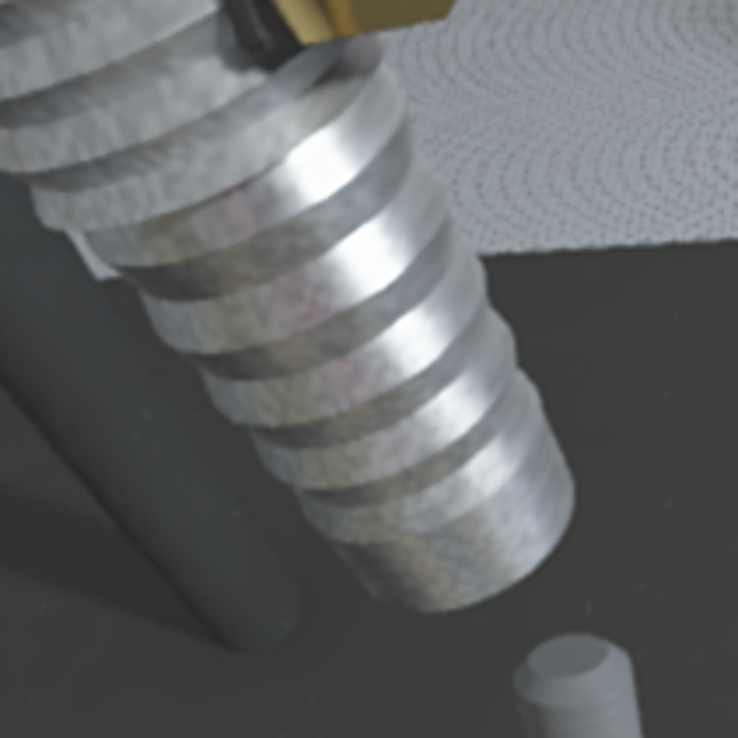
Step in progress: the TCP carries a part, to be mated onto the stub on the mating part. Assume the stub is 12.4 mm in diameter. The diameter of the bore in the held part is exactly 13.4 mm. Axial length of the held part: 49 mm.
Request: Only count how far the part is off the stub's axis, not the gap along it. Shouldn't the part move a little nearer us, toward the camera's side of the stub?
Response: Yes
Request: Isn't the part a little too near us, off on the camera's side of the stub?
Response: No
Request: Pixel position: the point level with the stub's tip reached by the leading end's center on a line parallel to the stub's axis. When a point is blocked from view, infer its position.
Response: (499, 659)
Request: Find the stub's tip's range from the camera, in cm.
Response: 9.2 cm
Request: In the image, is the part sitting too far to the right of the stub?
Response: No
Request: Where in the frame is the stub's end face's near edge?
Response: (574, 676)
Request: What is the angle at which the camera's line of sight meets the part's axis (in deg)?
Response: 53.4
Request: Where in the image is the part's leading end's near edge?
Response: (488, 599)
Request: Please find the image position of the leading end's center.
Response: (465, 523)
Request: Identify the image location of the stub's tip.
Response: (568, 655)
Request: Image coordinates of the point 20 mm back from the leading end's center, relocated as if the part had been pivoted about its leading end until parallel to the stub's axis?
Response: (406, 291)
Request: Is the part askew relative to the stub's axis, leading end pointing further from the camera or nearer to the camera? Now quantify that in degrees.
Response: 17.1 degrees further
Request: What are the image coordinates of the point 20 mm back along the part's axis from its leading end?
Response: (349, 332)
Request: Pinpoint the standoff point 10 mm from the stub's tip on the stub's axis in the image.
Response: (551, 568)
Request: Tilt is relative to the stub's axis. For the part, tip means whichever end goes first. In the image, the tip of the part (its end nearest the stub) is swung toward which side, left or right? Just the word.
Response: right
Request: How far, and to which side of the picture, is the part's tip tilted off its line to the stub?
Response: 13.3° to the right
